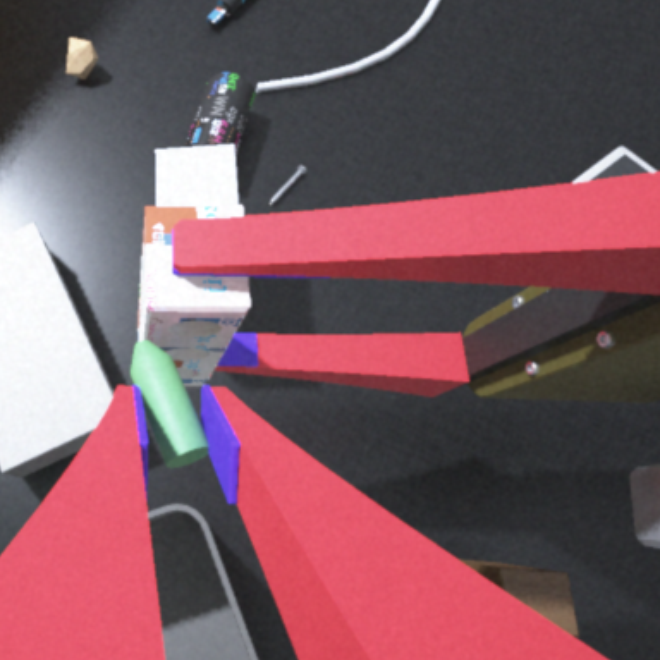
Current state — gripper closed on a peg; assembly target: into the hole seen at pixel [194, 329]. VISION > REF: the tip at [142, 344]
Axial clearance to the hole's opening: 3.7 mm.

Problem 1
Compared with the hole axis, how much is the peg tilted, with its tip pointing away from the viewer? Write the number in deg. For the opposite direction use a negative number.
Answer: 10

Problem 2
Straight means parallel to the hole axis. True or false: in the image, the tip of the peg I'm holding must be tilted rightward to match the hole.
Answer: True
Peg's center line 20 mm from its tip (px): [167, 405]
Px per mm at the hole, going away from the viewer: 1.1
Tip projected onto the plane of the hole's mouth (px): [141, 331]
